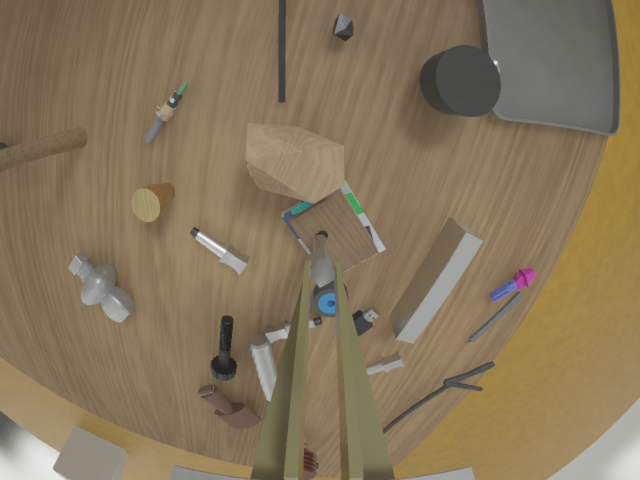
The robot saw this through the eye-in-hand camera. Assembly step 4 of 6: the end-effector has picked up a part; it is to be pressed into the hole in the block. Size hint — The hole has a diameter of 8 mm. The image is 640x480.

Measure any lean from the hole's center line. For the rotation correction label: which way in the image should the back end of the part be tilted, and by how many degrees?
Left, 3°
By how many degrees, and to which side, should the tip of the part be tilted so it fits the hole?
3° to the right
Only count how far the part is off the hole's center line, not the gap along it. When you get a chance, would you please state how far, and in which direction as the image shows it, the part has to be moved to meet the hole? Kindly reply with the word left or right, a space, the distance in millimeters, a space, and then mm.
right 2.4 mm
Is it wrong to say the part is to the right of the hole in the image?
Yes
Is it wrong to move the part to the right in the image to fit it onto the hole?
No
